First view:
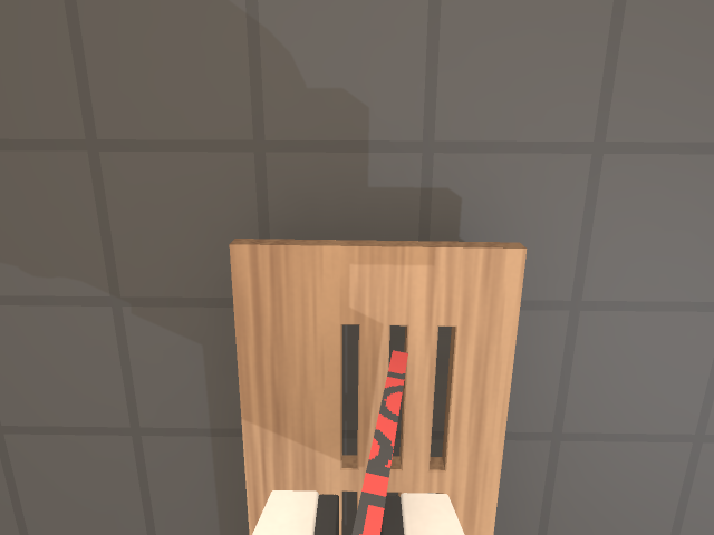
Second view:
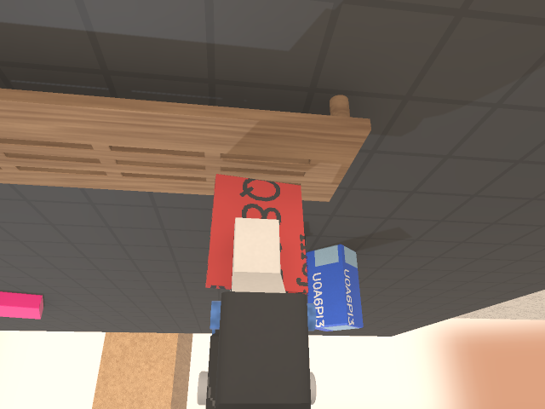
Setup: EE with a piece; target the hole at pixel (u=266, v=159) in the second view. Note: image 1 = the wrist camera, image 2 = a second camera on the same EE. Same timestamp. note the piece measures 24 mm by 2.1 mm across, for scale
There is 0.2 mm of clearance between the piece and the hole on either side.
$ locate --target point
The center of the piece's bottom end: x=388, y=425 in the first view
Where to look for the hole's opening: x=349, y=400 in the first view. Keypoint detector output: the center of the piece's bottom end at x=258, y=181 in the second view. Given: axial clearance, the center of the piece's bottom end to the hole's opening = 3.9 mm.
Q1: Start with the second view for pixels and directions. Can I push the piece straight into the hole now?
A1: No. Tilt the piece's tail end 9° away from the camera, pivoting on its leading end. Turn it 7° counterclockwise, as seen from its tail end. Shift the piece 2 mm right and 5 mm toward the camera. Then push it straight in.
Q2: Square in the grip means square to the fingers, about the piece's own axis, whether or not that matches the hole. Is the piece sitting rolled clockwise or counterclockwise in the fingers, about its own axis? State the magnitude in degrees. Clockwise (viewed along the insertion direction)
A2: Clockwise, 7°
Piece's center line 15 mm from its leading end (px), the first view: x=373, y=505
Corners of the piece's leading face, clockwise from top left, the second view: x=216, y=173, x=300, y=184, x=298, y=189, x=215, y=177
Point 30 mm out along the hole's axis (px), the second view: x=265, y=266
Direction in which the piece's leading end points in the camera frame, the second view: [-0.01, -0.82, 0.57]
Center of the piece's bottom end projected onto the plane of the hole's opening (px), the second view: x=258, y=169
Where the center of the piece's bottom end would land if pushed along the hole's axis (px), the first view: x=386, y=409
